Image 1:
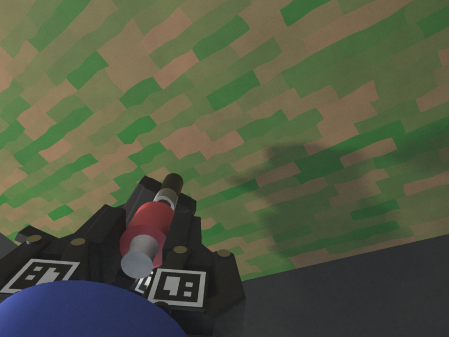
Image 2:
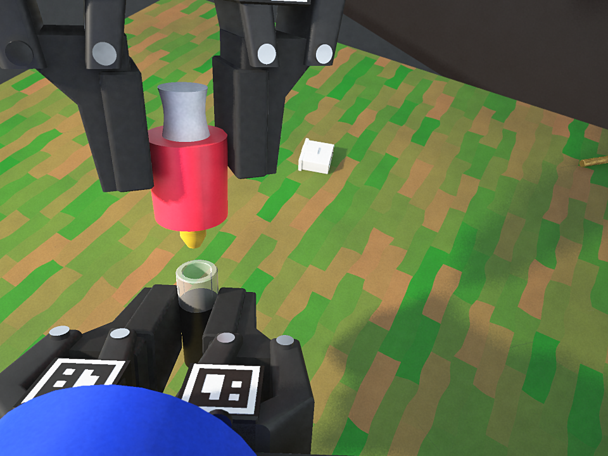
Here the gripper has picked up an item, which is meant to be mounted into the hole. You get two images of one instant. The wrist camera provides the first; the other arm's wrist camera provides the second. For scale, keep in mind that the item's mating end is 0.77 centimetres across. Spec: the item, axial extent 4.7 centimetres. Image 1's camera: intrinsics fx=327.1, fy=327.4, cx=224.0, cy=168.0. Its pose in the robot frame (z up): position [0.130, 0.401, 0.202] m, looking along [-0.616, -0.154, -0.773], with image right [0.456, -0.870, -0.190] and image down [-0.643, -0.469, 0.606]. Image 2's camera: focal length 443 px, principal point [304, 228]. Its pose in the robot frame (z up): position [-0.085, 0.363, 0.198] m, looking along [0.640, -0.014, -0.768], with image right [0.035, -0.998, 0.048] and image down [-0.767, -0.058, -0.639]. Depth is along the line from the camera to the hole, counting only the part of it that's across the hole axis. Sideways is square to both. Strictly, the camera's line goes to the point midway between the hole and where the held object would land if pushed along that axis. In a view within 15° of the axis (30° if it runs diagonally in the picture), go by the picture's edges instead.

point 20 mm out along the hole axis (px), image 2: [192, 212]
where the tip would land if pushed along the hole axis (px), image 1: [163, 204]
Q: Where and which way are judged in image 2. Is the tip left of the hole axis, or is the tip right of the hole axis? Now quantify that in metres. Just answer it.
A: 0.000 m
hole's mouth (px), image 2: [196, 270]
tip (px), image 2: [194, 245]
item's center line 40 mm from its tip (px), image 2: [184, 113]
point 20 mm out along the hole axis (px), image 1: [155, 224]
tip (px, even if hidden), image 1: [160, 210]
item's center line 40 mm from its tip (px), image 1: [141, 255]
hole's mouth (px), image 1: [163, 206]
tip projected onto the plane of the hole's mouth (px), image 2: [195, 267]
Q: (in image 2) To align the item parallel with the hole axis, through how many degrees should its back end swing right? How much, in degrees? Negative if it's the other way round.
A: 0
